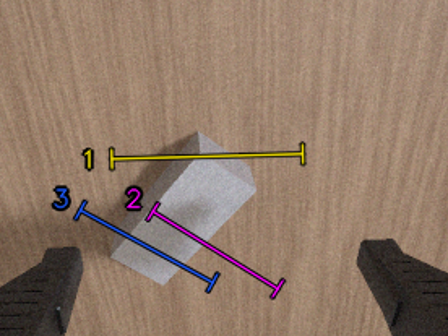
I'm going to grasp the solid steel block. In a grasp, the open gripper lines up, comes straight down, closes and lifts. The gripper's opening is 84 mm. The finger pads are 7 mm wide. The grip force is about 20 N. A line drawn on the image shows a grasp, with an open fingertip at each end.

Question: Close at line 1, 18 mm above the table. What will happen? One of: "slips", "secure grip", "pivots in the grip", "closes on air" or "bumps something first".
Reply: slips
